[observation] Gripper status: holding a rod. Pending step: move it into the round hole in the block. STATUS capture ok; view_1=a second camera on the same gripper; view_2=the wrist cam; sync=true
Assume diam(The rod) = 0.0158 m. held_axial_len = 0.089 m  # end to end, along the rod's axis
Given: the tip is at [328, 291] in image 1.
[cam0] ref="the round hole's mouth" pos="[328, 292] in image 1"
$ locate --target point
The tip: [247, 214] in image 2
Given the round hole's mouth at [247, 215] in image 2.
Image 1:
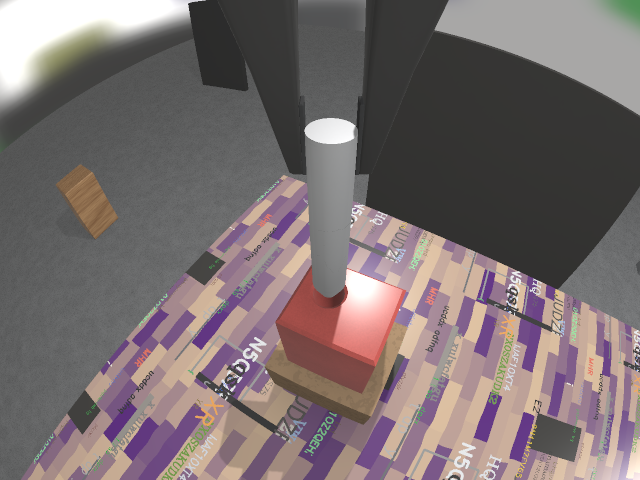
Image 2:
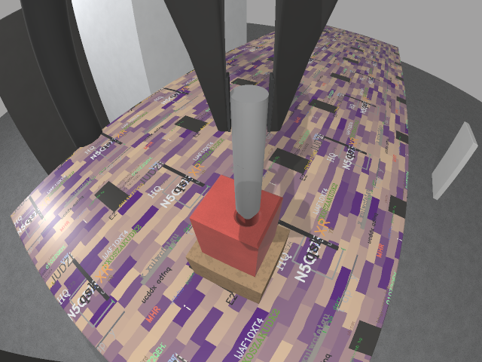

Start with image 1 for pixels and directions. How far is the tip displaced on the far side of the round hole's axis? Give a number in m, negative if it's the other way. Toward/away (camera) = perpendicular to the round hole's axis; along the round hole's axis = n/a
-0.0001
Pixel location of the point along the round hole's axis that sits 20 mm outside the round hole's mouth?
[329, 269]
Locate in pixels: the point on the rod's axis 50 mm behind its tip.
[330, 222]
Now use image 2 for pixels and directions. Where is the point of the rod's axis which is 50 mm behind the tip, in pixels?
[248, 161]
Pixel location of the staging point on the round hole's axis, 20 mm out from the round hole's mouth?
[247, 197]
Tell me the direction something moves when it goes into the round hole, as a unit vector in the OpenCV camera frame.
[0.00, 0.65, 0.76]
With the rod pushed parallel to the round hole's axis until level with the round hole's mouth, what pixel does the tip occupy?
[247, 215]
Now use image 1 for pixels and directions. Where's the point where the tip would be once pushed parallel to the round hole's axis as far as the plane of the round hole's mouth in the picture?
[328, 292]
